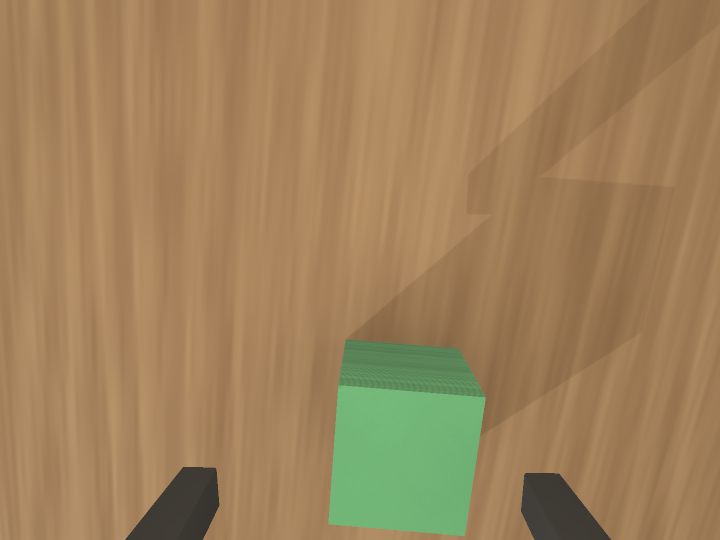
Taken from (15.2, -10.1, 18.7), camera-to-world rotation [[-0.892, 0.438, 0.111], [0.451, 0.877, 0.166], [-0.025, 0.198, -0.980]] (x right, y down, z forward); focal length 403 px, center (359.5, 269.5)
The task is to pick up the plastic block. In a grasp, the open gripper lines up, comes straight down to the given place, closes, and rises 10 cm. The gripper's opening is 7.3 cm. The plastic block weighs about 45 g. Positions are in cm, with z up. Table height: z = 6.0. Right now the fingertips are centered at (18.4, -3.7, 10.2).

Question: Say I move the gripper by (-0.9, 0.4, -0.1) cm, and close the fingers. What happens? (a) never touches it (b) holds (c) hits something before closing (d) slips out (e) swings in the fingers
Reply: a
